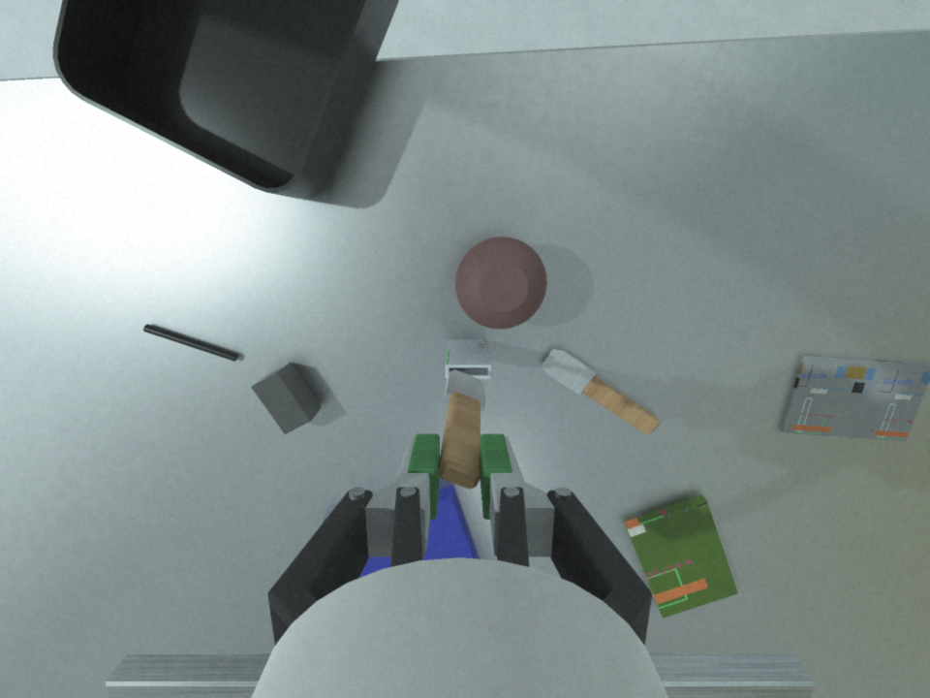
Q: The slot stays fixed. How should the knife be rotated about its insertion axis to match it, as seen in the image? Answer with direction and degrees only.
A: counterclockwise 22 degrees
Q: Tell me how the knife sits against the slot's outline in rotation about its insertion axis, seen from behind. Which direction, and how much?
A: Clockwise, 22 degrees
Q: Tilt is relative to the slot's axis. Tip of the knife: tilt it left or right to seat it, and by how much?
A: Left by 2°
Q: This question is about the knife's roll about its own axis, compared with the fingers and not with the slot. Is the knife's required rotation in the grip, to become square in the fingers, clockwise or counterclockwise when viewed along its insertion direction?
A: Counterclockwise
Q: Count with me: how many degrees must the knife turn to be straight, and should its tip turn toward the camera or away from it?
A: 2 degrees, away from the camera.
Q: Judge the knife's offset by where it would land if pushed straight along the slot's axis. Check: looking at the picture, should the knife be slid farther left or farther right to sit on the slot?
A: Farther right
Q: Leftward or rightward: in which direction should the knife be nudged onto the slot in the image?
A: Rightward
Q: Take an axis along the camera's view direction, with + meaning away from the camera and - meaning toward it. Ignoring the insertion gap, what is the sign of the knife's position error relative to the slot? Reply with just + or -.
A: -
